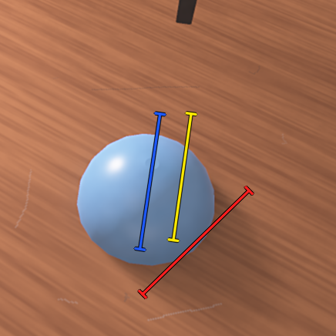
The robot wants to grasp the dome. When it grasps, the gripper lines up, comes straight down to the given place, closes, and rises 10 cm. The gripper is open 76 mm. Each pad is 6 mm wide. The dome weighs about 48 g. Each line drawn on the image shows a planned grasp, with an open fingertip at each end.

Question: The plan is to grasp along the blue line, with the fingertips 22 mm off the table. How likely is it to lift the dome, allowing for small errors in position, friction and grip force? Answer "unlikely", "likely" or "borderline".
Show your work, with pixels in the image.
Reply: Open fingertips: (139, 249) and (160, 113)
Way in: clear.
The fingers overlap it by 12 mm from their tips.
They meet a corner or a slope.
That's too steep for friction to hold.
Answer: unlikely
